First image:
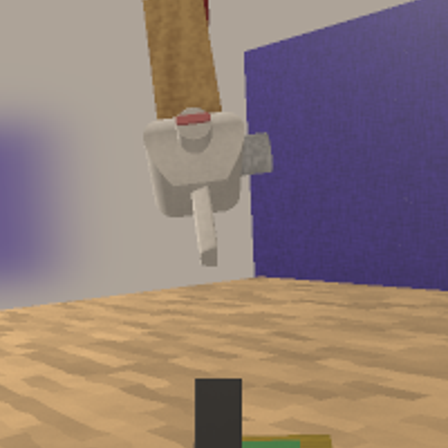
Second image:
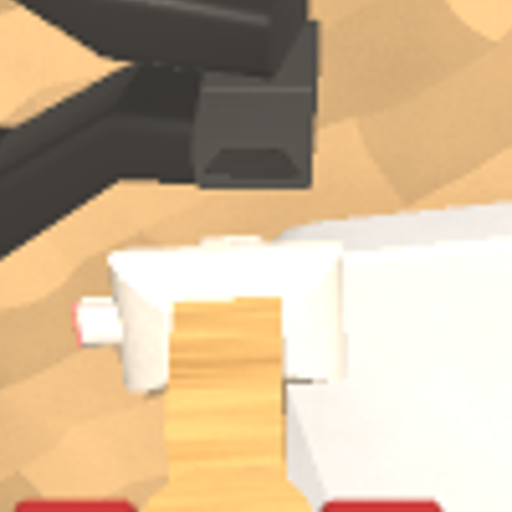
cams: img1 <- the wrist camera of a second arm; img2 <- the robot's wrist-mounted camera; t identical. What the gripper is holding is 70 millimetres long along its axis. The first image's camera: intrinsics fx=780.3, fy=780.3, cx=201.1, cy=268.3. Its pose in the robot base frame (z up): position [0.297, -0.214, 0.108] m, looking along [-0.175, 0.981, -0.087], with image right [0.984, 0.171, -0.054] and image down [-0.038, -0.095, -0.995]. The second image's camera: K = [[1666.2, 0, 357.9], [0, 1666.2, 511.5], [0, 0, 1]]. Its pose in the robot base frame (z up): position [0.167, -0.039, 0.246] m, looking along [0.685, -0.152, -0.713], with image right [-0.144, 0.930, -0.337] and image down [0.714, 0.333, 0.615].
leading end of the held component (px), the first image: (209, 258)
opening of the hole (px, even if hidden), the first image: (218, 383)
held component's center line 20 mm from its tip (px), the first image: (192, 146)
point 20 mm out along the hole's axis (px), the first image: (218, 257)
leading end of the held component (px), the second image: (231, 247)
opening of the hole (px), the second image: (252, 164)
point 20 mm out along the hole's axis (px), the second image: (241, 259)
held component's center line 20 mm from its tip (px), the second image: (230, 334)
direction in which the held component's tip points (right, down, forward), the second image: [-0.06, -0.58, 0.81]
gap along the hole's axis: 20 mm
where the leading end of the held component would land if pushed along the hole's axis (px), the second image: (242, 153)
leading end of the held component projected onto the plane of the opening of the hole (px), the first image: (208, 382)
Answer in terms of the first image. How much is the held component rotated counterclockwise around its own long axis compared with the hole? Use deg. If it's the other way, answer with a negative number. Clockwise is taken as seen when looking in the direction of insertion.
1
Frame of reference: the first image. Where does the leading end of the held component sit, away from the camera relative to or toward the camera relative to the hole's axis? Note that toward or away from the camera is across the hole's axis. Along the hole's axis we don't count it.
toward
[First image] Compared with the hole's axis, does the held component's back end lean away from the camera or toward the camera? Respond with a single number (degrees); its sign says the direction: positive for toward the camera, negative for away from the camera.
-4
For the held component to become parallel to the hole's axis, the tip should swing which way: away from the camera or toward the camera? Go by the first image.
away
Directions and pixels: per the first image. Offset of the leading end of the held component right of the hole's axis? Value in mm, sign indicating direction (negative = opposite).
-2
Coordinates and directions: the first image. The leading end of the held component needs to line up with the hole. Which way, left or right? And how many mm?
right, 2 mm
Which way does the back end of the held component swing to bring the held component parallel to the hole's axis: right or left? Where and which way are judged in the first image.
right
